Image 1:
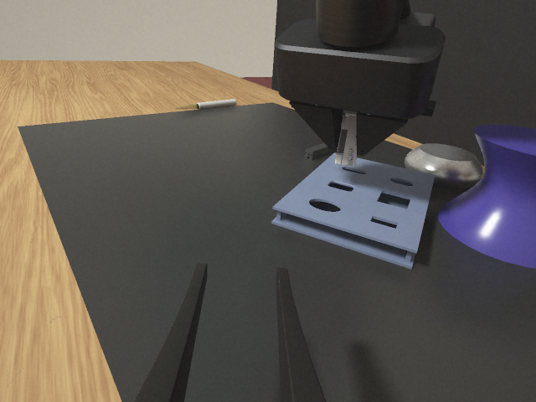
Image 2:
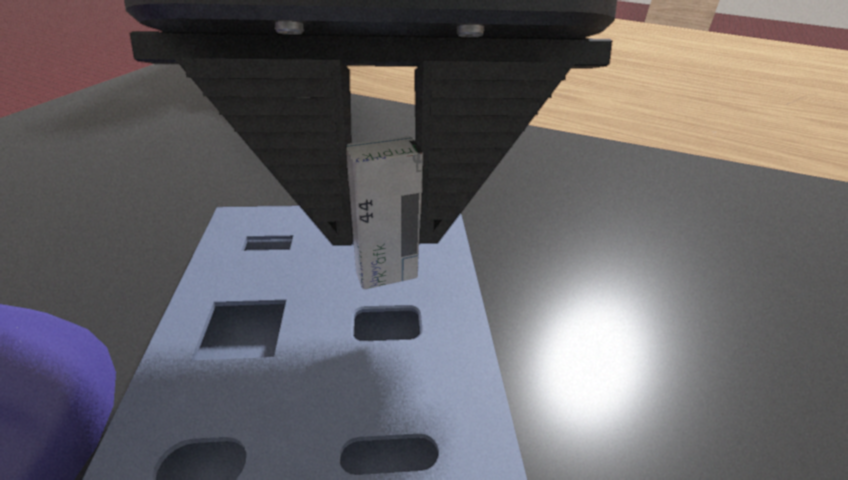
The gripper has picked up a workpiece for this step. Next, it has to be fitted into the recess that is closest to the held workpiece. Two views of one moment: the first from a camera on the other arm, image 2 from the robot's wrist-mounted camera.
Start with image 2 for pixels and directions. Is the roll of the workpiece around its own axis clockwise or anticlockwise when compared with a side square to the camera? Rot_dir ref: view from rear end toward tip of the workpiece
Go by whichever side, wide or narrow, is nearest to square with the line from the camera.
anticlockwise
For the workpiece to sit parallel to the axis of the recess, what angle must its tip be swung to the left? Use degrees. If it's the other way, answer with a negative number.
0
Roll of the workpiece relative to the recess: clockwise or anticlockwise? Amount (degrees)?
15 deg anticlockwise
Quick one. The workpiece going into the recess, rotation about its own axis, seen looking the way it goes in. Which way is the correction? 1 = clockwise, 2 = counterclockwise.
1
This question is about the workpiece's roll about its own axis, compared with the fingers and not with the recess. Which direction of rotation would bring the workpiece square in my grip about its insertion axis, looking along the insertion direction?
Clockwise
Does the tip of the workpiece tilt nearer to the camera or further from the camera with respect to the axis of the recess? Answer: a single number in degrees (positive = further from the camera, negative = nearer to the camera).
1
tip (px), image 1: (345, 163)
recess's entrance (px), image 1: (341, 185)
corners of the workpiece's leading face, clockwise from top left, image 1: (335, 160), (355, 162), (355, 166), (334, 163)
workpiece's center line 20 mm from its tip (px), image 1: (349, 138)
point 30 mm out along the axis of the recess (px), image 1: (347, 150)
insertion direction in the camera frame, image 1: [-0.06, 0.88, 0.46]
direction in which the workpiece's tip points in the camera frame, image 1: [-0.07, 0.89, 0.45]
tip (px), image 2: (386, 273)
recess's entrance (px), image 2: (386, 322)
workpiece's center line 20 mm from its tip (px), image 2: (385, 213)
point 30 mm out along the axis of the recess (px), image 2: (385, 243)
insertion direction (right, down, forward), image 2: [-0.03, 0.79, 0.61]
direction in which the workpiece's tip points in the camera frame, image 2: [-0.04, 0.78, 0.62]
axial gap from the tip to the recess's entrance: 19.4 mm
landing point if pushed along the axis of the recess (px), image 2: (387, 322)
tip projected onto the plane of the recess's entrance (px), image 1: (340, 185)
